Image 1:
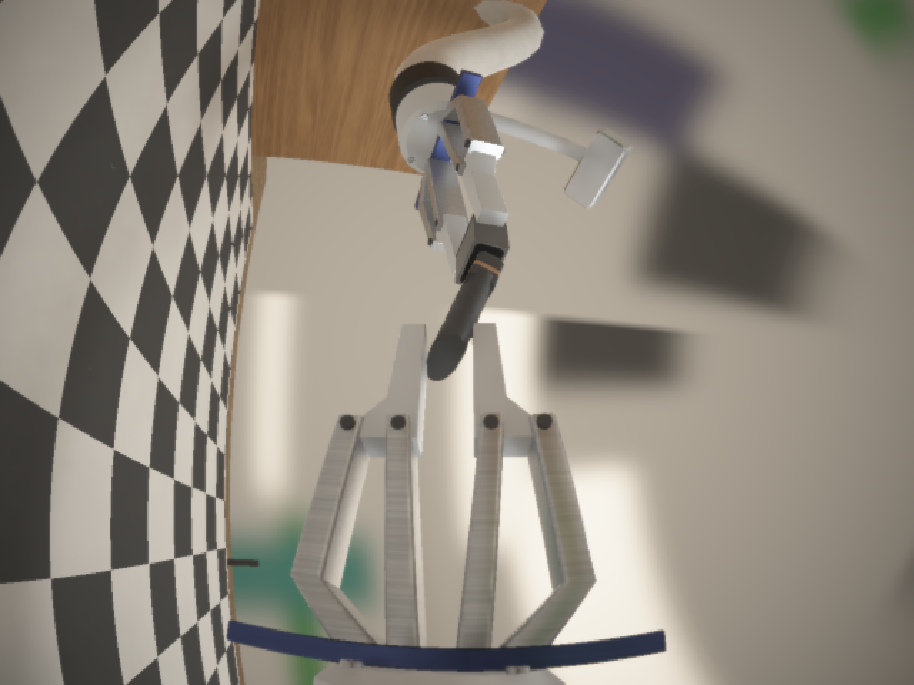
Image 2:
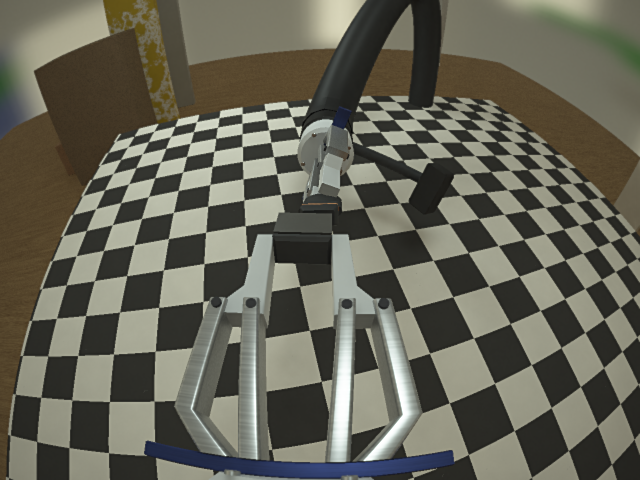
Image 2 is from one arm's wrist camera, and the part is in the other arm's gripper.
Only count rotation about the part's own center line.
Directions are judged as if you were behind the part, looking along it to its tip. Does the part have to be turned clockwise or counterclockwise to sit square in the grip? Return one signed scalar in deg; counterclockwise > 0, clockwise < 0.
+24
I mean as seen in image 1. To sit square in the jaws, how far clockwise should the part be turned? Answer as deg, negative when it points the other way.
-24
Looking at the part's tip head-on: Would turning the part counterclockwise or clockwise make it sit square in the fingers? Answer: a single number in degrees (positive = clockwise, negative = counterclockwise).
+24
